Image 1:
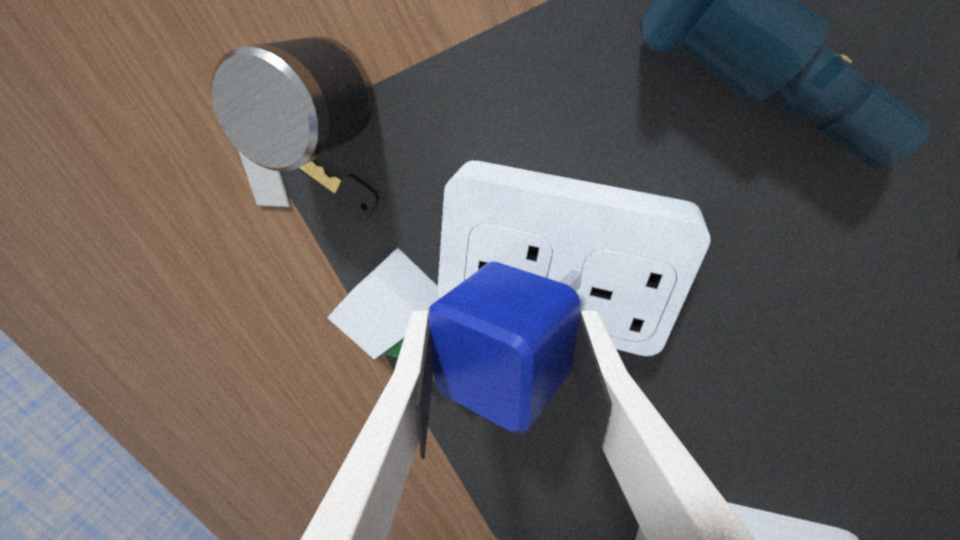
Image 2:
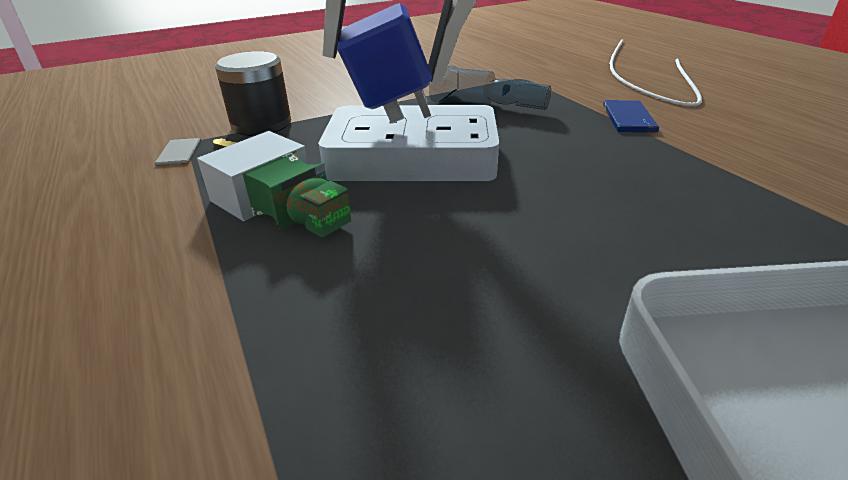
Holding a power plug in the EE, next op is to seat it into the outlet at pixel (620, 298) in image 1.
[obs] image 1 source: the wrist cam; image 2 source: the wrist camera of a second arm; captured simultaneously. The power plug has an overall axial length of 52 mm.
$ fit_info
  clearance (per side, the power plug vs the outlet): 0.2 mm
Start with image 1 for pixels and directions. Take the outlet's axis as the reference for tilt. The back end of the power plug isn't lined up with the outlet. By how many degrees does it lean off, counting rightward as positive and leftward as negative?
-20°
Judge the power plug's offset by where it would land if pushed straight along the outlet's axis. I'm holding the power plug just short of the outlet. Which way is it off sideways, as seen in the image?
Left.
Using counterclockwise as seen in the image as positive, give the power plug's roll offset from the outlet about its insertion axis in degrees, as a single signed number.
8
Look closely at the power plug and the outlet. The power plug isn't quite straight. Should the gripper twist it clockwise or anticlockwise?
clockwise
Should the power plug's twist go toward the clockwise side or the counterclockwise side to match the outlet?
clockwise
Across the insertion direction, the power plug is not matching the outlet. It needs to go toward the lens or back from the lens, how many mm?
Back from the lens, 3.1 mm.
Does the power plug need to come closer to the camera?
No.
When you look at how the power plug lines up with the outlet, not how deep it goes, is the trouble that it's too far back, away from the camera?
No
